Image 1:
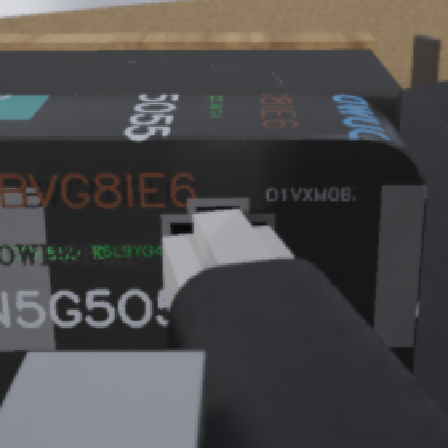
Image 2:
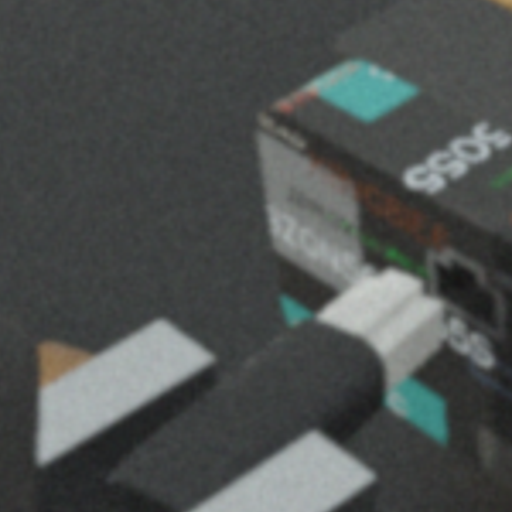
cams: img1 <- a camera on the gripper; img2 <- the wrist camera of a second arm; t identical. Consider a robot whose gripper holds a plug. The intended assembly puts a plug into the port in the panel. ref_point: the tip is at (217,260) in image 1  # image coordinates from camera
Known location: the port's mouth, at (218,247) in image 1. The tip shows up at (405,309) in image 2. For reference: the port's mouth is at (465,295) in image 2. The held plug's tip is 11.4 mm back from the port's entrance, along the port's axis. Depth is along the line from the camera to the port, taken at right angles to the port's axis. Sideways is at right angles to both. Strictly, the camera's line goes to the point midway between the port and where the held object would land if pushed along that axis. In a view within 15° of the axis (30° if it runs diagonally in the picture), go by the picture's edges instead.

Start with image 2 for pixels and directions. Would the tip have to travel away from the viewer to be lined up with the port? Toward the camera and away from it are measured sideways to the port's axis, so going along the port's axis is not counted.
Yes
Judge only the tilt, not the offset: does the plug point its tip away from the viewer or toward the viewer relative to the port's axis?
Away
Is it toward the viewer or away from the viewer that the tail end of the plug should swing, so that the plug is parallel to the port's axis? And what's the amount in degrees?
15 deg away
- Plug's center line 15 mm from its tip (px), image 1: (251,327)
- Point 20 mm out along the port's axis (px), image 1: (214,356)
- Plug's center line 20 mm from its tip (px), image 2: (318,383)
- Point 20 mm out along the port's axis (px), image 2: (360,370)
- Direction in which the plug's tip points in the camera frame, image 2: [0.51, -0.44, 0.74]
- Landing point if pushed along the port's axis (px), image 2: (464,267)
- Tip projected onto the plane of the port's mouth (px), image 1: (219,210)
